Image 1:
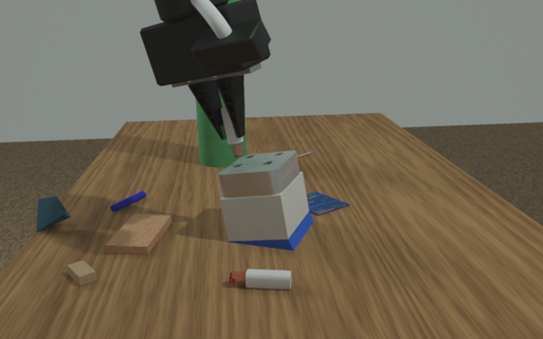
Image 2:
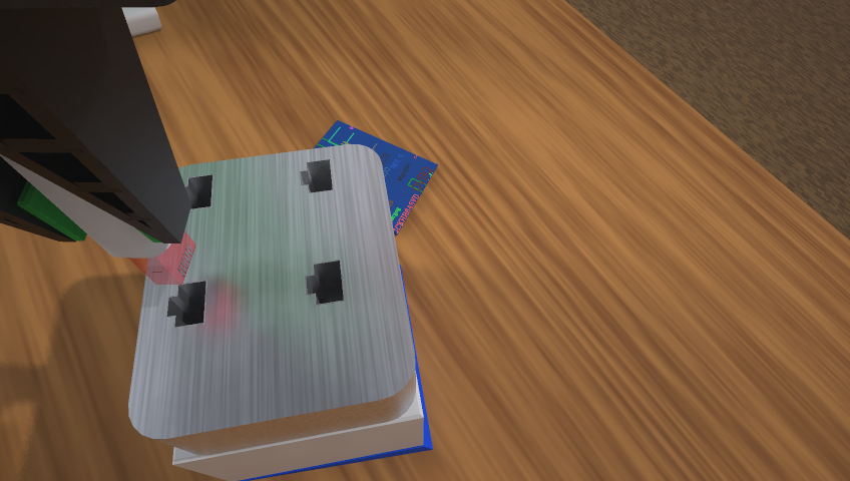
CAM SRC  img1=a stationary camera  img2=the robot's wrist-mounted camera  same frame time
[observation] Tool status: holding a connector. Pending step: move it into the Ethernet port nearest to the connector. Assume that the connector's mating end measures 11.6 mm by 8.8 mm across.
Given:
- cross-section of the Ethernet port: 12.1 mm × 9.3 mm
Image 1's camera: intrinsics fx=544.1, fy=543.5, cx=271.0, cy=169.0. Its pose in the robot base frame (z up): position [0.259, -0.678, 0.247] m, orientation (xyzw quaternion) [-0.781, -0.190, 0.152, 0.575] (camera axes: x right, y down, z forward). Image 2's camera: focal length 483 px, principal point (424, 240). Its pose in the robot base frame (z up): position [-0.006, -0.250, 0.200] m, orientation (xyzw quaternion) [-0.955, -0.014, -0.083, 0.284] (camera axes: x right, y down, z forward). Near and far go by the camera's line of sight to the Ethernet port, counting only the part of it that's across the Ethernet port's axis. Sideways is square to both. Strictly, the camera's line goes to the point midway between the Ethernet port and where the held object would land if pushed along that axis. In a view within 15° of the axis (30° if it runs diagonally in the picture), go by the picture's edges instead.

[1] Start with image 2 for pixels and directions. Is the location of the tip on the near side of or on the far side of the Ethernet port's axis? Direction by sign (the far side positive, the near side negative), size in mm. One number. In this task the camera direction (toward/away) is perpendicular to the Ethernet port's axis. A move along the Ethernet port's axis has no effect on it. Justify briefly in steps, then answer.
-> Image 2: tip at (177, 264), Ethernet port at (190, 303)
Image 1: tip at (238, 155), Ethernet port at (238, 165)
Let g be the gap along the axis, d the offset away from image 2's camera, and s the offset to the right in image 2
s ≈ 3.9 mm
In image 2 it looks 9.6 mm out along the axis: 0.56 g + 0.83 d - 0.02 s = 9.6
In image 1 it looks 10.5 mm out along the axis: 0.98 g + 0.22 d + 0.05 s = 10.5
Solving: g = 9.3 mm, d = 5.4 mm
Answer: +5.4

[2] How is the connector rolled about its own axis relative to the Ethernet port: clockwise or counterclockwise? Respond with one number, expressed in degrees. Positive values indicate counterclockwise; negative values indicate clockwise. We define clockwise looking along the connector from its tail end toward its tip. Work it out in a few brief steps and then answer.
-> Across its tip, its midline runs from (169, 285) to (184, 245)
Matched to the Ethernet port, that would run from (174, 284) to (179, 245)
So it's rolled about 12° clockwise
Answer: -12

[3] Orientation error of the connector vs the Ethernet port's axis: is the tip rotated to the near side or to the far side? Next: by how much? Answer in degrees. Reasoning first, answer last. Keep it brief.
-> Tip at (177, 264)
10 mm back along its center line: (157, 243)
If it were straight, that would be at (158, 244)
The difference has a component of 1.5 px to the far side
At about 3.4 px/mm, that's 1.5 / 3.4 = 0.4 mm
Its tail end leans asin(0.4 / 10) = 2° that way, so its tip points to the near side
Answer: near side, 2 degrees

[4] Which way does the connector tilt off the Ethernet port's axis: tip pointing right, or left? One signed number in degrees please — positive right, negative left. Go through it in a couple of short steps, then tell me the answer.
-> Tip at (177, 264)
10 mm back along its center line: (157, 243)
If it were straight, that would be at (158, 244)
The difference has a component of 0.4 px left
At about 4.65 px/mm, that's 0.4 / 4.65 = 0.1 mm
Its tail end leans asin(0.1 / 10) = 1° that way, so its tip points right
Answer: +1

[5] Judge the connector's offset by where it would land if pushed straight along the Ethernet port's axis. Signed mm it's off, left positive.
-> -3.9 mm

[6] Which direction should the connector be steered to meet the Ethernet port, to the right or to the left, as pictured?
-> It should be steered to the left.
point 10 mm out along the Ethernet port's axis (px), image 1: (236, 156)
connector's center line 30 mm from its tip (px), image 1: (232, 129)
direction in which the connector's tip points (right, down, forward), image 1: [0.19, 0.96, 0.20]
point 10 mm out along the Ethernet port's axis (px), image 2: (174, 286)
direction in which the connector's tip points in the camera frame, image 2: [0.03, 0.54, 0.84]
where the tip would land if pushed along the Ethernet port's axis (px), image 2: (192, 281)
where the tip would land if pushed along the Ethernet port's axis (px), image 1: (240, 164)

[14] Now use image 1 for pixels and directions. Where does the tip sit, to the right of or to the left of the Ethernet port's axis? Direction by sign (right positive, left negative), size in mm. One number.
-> +2.7
